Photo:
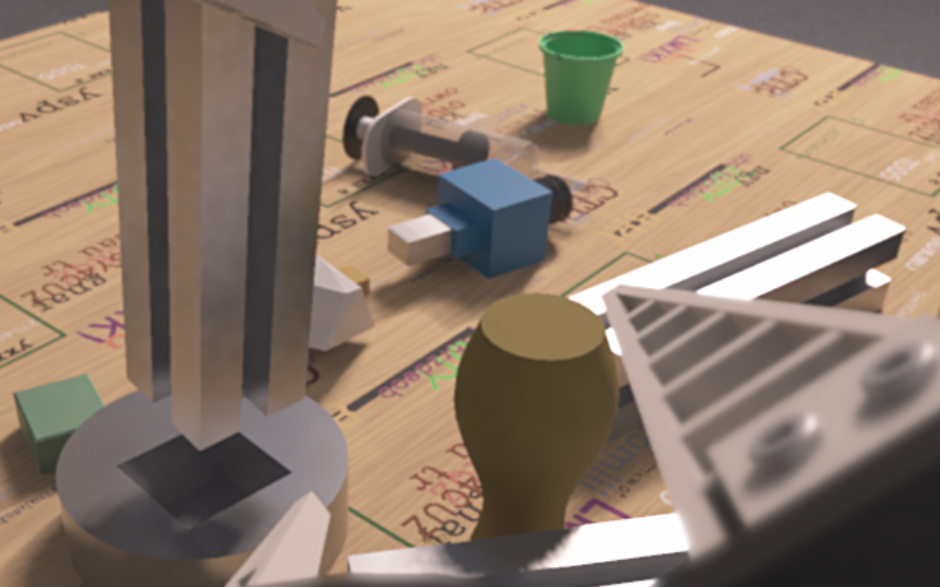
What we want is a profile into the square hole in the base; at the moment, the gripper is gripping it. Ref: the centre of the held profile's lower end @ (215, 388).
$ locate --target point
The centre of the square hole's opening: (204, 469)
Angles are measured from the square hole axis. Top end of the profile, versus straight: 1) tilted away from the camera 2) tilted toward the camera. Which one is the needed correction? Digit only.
1
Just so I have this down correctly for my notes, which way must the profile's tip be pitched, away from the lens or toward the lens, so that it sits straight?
Toward
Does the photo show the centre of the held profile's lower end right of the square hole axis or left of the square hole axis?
Right
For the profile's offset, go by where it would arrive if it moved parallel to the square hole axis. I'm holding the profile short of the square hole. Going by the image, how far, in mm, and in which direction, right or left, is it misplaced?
4 mm, right
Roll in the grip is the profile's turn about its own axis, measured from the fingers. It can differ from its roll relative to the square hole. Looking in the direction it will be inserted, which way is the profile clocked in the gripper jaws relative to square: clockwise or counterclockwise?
Clockwise
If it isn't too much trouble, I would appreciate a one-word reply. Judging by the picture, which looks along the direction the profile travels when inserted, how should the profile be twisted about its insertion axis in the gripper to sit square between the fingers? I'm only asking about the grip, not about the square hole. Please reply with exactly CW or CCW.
CCW
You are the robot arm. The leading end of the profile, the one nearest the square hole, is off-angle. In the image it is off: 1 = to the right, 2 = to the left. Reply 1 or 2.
2
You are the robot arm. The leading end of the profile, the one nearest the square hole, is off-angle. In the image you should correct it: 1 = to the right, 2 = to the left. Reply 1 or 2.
1
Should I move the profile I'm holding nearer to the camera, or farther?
I should move it nearer.
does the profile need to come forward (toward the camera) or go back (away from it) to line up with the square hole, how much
forward, 3 mm
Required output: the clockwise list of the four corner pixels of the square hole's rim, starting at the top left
(116, 466), (218, 415), (292, 472), (188, 529)
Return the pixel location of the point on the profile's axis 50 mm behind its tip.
(218, 212)
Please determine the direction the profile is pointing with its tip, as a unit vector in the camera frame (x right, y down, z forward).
[-0.11, 0.75, 0.66]
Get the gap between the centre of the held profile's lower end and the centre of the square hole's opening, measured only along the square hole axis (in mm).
22 mm
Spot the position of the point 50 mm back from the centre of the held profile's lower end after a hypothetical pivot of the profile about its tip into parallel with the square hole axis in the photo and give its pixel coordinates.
(199, 198)
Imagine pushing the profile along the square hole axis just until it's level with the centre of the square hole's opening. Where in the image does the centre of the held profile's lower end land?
(221, 459)
